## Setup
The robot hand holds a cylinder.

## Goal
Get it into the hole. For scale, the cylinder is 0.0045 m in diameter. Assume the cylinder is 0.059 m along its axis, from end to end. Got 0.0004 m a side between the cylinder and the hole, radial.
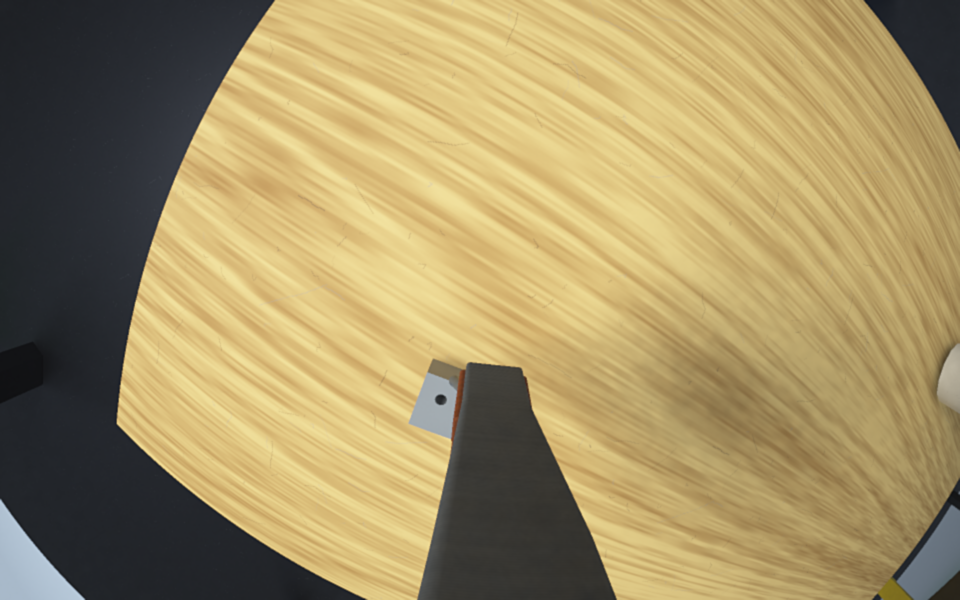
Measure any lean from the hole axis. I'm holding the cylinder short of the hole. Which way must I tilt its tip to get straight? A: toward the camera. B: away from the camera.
A
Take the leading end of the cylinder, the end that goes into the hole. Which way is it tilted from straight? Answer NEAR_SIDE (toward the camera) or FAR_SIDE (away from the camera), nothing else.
FAR_SIDE
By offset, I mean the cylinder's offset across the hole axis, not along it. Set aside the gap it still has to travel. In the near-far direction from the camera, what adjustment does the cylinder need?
Move it farther from the camera.
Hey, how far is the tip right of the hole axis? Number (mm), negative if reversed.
3.6
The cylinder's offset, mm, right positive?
3.6 mm
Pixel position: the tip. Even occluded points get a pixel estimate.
(454, 380)
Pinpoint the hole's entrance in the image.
(441, 400)
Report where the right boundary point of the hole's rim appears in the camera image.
(446, 401)
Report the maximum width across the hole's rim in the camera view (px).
12 px
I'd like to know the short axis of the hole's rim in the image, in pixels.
11 px
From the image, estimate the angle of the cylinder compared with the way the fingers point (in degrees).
25°
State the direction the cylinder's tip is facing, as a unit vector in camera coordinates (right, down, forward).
[-0.28, 0.03, 0.96]
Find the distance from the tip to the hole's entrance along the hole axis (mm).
13.4 mm
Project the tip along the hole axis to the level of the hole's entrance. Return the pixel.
(456, 369)
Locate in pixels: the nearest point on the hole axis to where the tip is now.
(437, 413)
